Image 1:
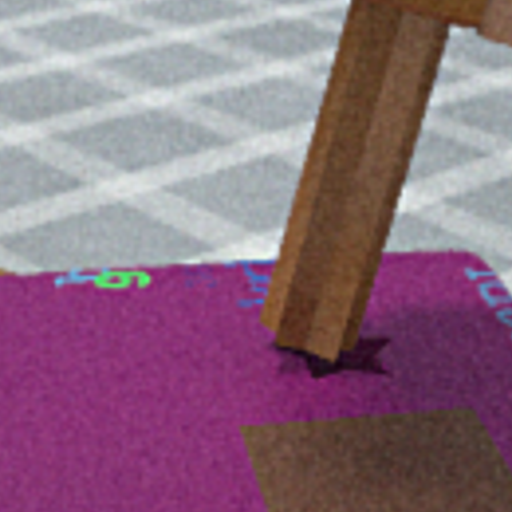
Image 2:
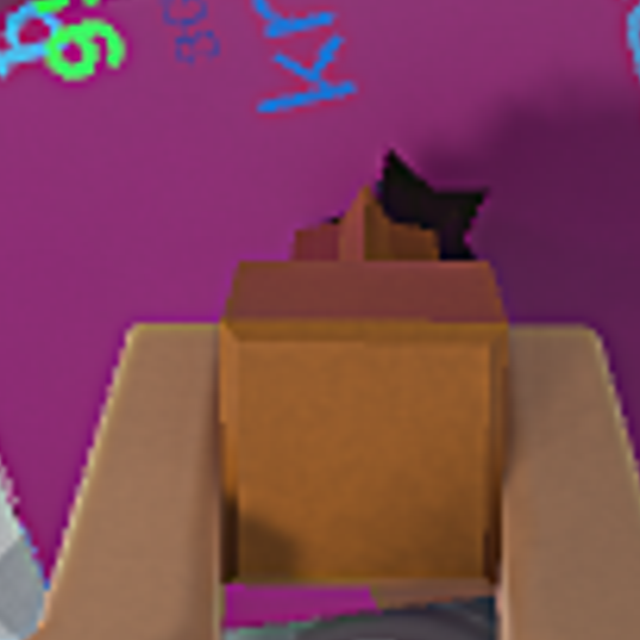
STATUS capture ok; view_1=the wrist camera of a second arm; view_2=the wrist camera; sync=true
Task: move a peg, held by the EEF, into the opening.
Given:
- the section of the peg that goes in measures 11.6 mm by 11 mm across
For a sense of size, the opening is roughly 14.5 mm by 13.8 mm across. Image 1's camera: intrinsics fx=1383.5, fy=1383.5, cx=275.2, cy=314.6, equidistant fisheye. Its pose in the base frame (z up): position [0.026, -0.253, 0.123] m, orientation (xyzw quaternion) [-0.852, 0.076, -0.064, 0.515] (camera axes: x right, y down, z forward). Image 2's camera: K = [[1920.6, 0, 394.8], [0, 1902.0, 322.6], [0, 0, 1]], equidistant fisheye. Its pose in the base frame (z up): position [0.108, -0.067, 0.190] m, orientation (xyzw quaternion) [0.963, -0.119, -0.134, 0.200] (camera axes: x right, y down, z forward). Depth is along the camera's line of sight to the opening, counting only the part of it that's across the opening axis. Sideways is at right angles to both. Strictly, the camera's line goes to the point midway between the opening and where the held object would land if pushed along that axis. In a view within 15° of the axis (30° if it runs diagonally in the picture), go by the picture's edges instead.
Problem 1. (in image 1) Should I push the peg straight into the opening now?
No. Tilt the peg's rear end 13 degrees to the left and 11 degrees nearer to the camera, pivoting on its tip. Turn it 16 degrees anticlockwise, as seen from its rear end. Shift the peg 3.9 mm to the right and 1.2 mm further from the camera. Then guide it straight in.
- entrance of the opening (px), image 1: (338, 350)
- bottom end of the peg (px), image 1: (305, 340)
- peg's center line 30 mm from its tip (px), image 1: (379, 89)
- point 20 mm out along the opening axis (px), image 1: (348, 191)
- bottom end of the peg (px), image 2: (364, 252)
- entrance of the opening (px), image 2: (414, 233)
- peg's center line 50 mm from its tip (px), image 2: (363, 424)
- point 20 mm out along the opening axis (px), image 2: (360, 333)
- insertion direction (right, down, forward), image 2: [0.21, -0.42, 0.88]
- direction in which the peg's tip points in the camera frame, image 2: [-0.01, -0.24, 0.97]
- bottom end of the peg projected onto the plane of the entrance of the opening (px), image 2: (369, 244)
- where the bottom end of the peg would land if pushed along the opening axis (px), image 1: (304, 354)
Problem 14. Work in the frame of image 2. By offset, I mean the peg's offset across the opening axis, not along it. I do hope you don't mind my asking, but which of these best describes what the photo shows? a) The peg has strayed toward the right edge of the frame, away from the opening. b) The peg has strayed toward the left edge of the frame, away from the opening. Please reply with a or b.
b
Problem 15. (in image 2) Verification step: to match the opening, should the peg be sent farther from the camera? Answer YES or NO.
NO
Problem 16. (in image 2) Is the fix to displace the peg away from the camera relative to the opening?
No
